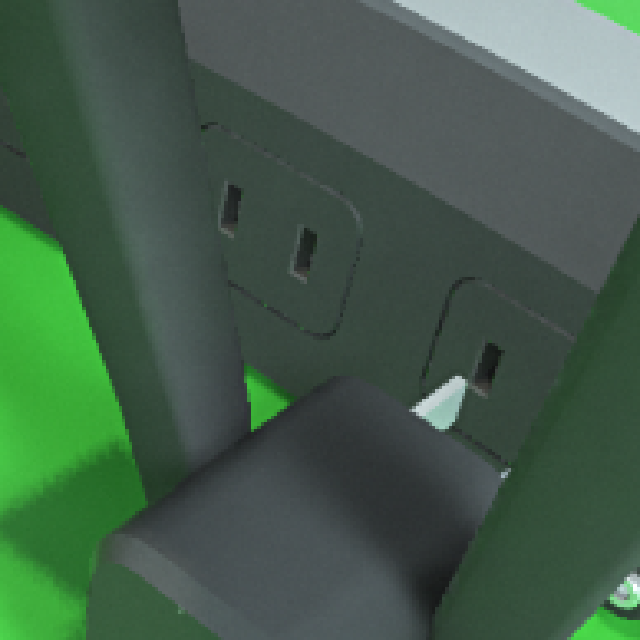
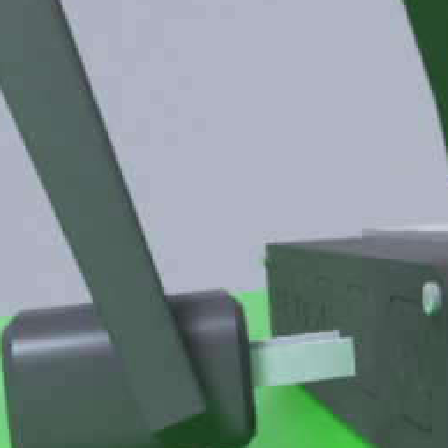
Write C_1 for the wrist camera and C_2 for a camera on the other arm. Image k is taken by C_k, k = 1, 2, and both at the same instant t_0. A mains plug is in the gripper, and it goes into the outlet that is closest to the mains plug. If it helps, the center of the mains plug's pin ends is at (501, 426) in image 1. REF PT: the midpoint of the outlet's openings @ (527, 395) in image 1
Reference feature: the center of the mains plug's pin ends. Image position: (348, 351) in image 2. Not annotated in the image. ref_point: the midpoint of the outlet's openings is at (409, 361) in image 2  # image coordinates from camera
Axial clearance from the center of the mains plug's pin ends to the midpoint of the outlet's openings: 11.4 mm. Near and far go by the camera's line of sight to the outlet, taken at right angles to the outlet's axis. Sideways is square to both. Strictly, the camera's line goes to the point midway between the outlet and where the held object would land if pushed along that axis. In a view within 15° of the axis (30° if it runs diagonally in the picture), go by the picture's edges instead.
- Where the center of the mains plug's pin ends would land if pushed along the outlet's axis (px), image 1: (550, 386)
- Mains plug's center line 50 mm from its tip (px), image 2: (43, 390)

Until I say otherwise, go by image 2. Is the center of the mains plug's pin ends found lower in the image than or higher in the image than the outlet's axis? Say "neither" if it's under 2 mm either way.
Higher

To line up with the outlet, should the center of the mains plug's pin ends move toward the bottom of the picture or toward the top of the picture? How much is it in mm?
Down, 3 mm

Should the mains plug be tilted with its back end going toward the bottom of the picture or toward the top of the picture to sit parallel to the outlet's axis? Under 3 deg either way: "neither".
neither

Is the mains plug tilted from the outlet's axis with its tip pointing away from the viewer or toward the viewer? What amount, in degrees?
Toward, 1 deg
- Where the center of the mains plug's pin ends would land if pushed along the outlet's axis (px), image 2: (411, 345)
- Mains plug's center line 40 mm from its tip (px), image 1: (280, 609)
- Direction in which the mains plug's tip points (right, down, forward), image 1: [0.63, -0.55, 0.55]
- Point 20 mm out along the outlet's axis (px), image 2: (298, 373)
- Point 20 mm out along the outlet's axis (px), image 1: (437, 469)

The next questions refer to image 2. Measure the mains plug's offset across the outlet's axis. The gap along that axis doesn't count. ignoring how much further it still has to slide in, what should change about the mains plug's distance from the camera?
make it farther

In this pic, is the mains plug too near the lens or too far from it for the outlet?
Too near
